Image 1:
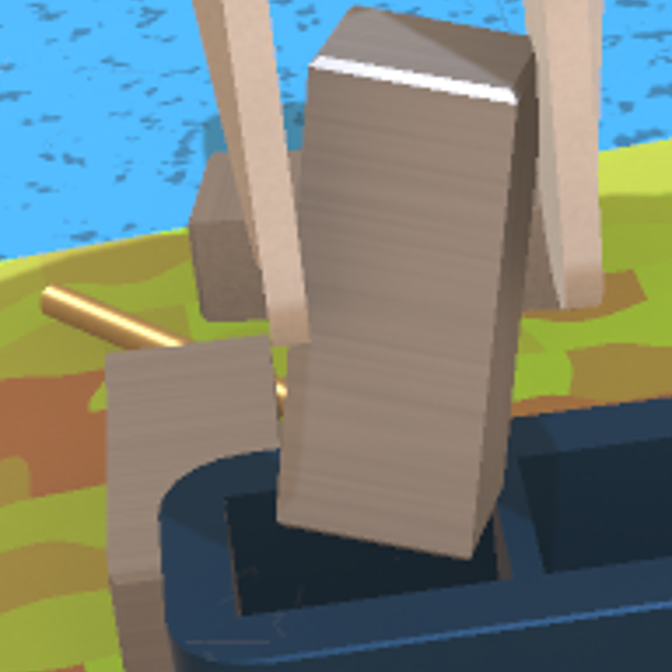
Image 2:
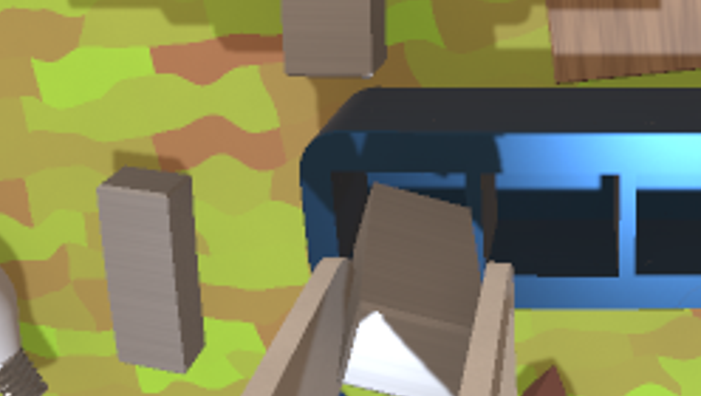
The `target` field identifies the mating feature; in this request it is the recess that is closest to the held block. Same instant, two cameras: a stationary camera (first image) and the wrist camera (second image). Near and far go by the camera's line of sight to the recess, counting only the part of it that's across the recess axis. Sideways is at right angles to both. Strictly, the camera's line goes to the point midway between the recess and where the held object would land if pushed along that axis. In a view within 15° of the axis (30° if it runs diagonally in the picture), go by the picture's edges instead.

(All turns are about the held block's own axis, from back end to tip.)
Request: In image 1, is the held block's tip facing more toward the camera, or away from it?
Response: Away
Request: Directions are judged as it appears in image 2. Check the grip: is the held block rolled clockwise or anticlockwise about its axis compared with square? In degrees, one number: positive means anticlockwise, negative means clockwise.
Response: -19
